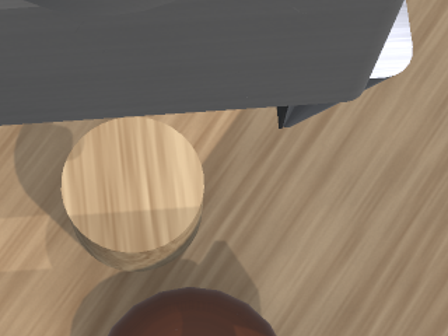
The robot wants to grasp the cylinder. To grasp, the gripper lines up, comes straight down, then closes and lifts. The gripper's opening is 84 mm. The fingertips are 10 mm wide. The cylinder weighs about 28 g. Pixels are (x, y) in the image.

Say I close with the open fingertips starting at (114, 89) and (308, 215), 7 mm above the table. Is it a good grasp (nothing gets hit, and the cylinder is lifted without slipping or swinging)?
No.
